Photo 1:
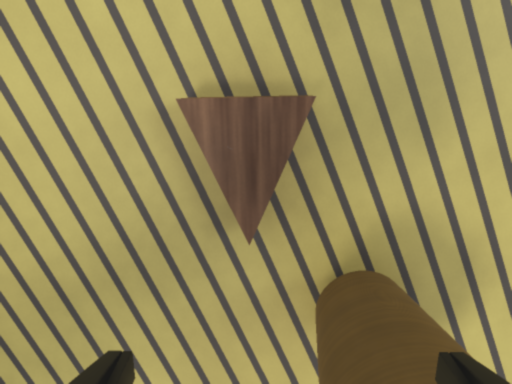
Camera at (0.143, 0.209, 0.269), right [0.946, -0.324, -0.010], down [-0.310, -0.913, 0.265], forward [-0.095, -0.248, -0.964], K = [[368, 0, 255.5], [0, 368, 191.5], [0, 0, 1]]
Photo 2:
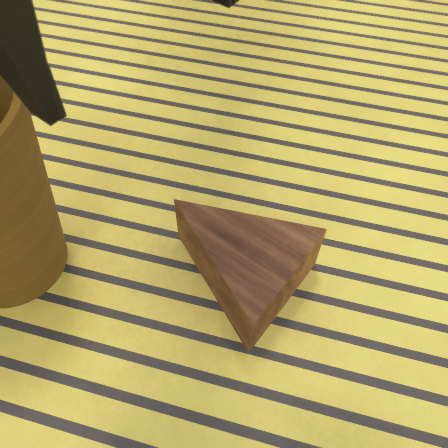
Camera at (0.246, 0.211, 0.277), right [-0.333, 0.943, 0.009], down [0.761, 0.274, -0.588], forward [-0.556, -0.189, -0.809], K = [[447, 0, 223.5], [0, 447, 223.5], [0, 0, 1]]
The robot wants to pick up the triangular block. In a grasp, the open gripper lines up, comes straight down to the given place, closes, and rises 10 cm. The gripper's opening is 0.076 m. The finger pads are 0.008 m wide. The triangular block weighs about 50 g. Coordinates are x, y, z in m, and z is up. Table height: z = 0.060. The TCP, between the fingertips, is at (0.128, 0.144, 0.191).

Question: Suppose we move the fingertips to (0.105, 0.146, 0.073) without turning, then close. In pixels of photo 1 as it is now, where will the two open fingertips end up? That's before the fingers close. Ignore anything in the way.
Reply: (162, 222) and (297, 222)

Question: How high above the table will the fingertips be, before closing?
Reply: 0.013 m

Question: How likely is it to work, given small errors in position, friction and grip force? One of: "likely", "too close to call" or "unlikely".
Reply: too close to call
